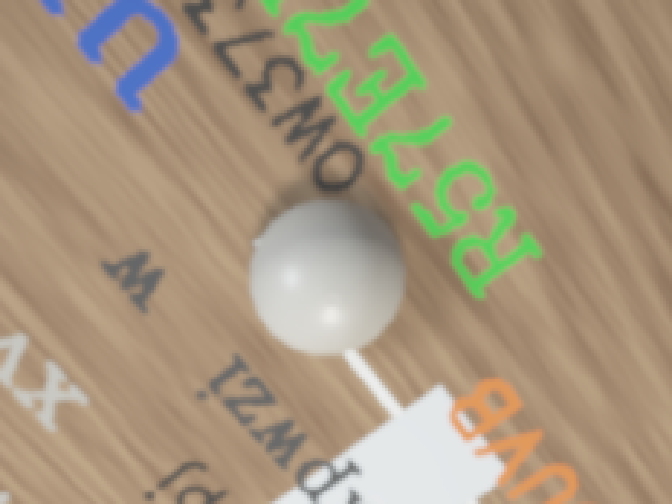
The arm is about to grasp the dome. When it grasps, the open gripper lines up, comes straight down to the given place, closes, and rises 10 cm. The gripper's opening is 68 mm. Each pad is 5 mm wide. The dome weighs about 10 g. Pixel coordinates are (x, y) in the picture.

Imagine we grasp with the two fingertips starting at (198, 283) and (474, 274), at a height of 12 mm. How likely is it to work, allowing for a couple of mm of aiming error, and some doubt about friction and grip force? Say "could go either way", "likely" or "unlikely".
could go either way
